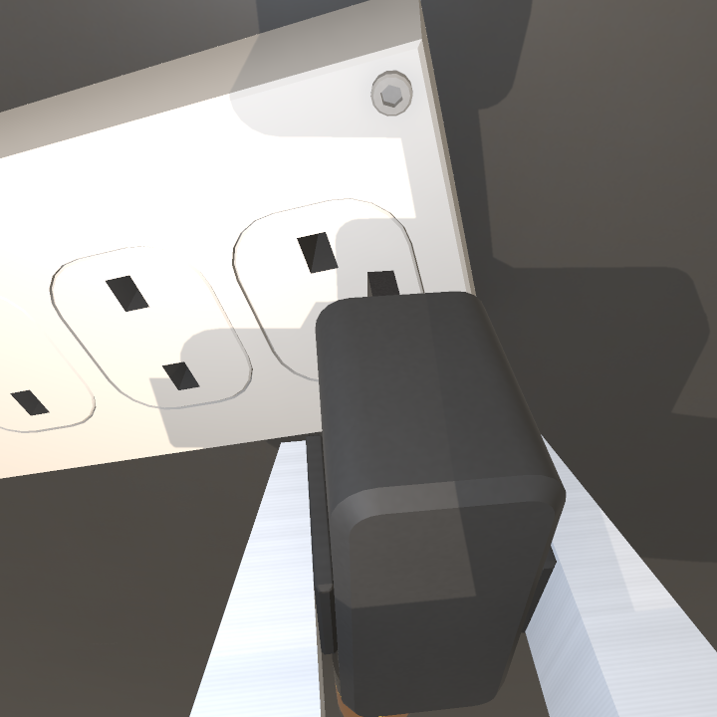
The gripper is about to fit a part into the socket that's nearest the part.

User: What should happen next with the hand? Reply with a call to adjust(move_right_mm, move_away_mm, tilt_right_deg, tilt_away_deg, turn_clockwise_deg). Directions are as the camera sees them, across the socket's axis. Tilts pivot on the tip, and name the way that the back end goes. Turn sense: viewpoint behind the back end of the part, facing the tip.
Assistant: adjust(-8.0, 2.2, -8, 3, -15)
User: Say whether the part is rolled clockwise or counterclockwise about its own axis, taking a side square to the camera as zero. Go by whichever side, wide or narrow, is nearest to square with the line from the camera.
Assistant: Clockwise
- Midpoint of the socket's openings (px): [336, 302]
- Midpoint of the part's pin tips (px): [378, 342]
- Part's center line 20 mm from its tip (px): [396, 429]
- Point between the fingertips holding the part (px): [403, 466]
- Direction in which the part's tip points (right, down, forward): [-0.10, -0.64, 0.76]
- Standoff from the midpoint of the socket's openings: 12.6 mm
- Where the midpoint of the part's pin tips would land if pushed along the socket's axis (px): [380, 296]
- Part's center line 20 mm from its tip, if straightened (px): [375, 433]
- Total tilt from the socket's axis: 9°
